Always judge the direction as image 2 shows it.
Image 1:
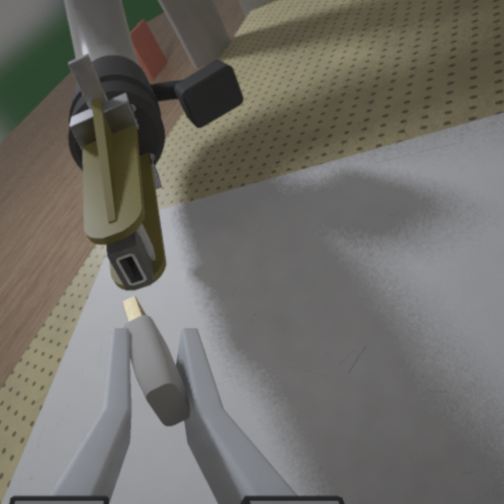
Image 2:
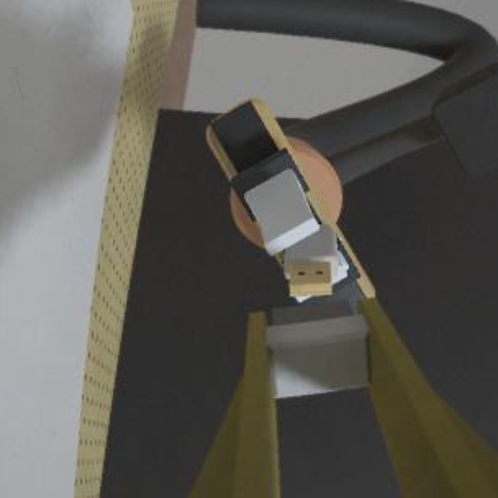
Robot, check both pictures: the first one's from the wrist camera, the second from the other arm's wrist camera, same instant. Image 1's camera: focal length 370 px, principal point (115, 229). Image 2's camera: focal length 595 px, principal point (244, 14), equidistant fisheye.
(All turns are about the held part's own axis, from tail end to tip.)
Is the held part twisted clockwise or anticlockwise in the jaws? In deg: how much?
26° clockwise
